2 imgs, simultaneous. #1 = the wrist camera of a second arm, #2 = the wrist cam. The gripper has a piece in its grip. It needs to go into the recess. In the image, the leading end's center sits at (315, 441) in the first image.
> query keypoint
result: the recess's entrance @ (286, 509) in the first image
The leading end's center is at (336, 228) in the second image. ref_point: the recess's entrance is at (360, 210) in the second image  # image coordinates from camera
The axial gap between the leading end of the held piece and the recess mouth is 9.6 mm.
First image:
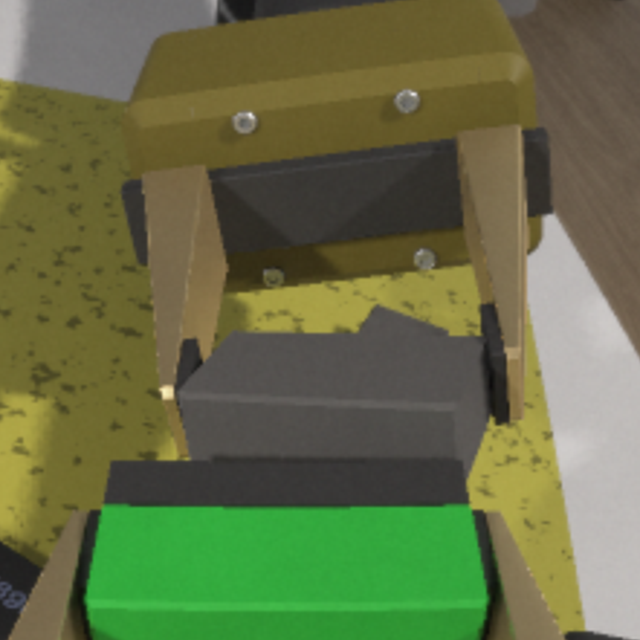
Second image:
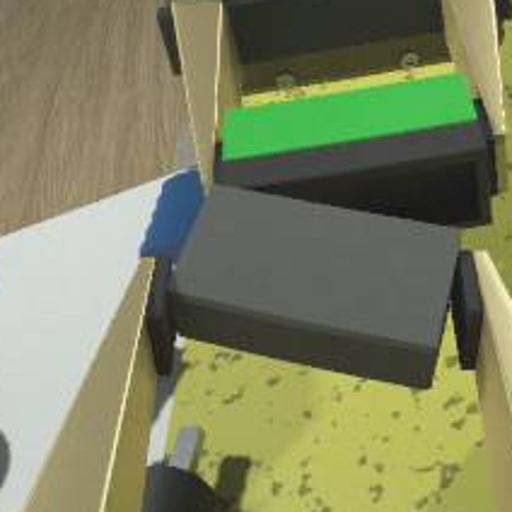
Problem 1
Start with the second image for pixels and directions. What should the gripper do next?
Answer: Swing the piece's rear end 19° right and 10° towards the camera, pivoting on its leading end. Twist it 9° counterclockwise, as seen from its rear end. Move the piece 0.0046 m right and 0.0045 m away from the camera. Then slide it straight in.
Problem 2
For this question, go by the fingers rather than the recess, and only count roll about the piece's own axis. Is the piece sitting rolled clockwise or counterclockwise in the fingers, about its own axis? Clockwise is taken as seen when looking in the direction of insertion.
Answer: Counterclockwise
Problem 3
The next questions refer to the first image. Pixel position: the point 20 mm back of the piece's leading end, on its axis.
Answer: (353, 382)
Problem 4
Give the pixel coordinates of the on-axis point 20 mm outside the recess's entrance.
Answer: (286, 422)
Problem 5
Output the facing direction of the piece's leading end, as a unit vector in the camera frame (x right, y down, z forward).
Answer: [-0.33, 0.33, -0.88]
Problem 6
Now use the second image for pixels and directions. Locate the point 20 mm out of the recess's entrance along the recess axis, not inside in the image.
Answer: (369, 285)
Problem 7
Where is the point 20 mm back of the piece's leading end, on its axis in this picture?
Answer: (305, 321)
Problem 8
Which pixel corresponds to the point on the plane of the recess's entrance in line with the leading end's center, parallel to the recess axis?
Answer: (333, 194)
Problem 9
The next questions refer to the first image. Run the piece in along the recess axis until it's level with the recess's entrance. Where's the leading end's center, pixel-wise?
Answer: (317, 484)
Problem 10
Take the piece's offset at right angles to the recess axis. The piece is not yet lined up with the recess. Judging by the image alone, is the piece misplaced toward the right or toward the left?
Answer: Toward the right
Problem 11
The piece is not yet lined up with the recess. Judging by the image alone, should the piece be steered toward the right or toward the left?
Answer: Toward the left
